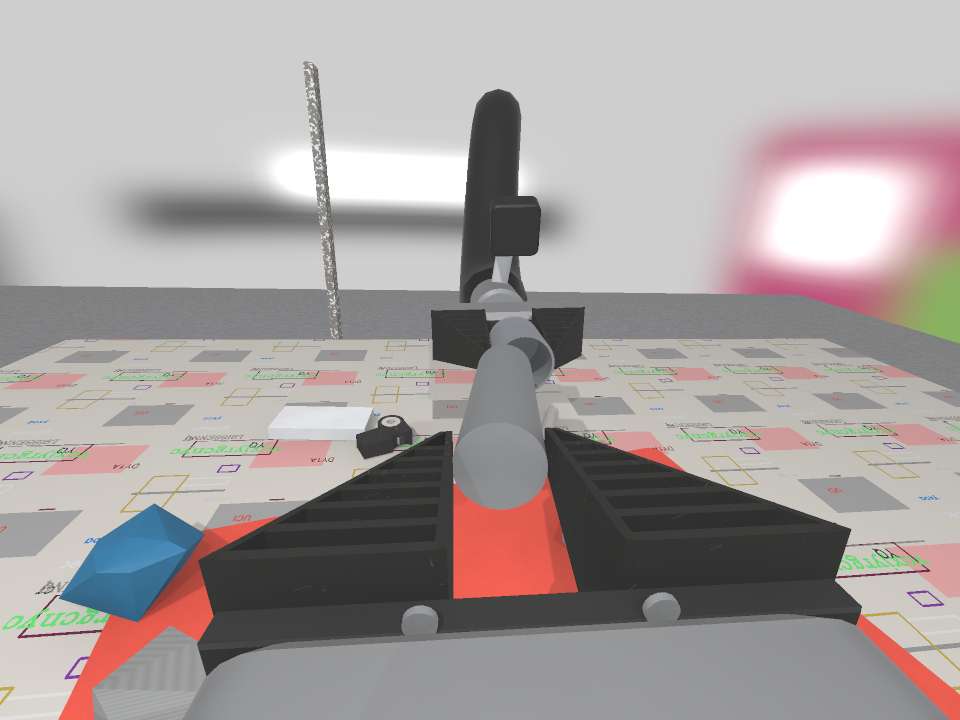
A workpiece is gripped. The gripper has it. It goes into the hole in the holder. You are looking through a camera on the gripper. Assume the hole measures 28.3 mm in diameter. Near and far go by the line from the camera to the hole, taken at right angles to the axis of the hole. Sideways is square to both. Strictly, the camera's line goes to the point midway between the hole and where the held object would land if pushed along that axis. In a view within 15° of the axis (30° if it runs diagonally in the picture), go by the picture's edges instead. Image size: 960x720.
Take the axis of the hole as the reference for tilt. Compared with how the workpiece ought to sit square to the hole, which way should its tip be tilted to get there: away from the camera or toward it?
Toward it
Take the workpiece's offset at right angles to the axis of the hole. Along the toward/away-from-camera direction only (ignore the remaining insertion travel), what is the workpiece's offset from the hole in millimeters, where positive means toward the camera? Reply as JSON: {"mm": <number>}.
{"mm": 4.9}
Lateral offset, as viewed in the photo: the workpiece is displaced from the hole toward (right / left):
Left
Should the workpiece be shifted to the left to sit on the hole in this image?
No
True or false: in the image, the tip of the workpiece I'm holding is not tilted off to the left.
True
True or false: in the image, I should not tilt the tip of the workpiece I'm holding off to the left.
False
